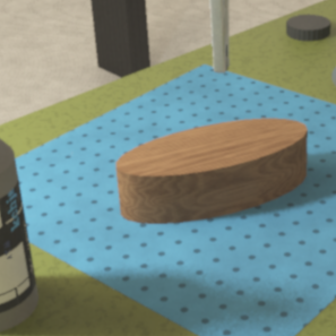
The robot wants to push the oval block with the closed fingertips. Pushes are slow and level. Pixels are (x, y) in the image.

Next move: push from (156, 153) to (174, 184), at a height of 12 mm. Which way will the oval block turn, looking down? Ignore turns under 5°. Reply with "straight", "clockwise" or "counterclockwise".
counterclockwise
